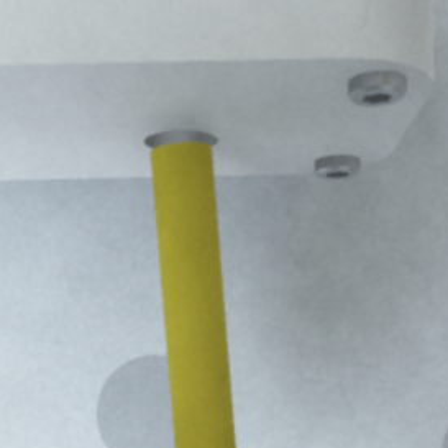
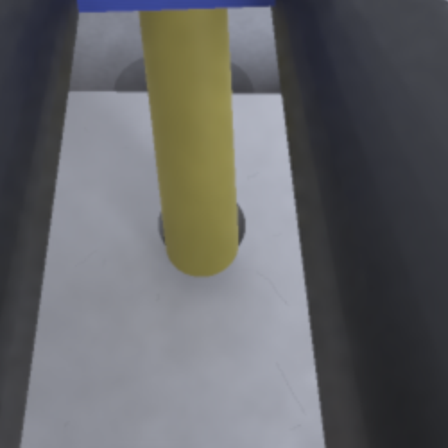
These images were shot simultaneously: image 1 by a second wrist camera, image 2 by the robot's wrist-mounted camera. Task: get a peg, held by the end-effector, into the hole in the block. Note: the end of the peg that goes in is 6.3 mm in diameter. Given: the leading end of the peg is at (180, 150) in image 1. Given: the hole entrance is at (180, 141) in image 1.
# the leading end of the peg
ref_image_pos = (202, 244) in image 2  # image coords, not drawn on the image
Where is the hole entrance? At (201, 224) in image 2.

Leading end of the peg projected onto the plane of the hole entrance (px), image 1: (180, 132)
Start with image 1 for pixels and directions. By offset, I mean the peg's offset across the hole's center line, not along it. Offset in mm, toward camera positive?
3 mm
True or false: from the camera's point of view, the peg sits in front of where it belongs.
True
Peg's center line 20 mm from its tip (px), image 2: (190, 104)
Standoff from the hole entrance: 2 mm
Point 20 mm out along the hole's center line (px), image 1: (185, 336)
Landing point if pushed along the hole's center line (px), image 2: (201, 255)
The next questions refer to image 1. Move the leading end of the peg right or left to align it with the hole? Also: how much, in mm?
0 mm
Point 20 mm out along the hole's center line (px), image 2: (206, 88)
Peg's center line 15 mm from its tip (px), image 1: (193, 301)
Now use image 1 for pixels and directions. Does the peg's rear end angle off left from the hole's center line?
No
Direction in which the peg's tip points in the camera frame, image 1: [-0.08, -0.99, -0.06]
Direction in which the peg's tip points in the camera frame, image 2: [0.05, 0.69, 0.73]
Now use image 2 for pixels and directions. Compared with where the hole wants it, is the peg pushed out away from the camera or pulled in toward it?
Pulled in
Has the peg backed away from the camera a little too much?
No
